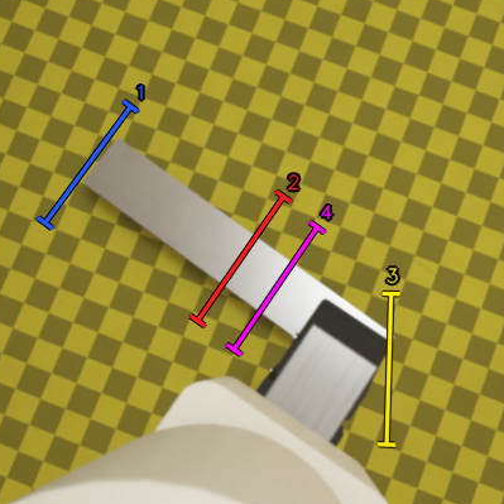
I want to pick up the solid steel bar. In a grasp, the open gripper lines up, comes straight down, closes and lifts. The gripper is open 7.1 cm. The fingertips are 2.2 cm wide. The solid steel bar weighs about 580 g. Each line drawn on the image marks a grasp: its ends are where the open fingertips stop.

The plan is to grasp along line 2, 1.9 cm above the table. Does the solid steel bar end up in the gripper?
No
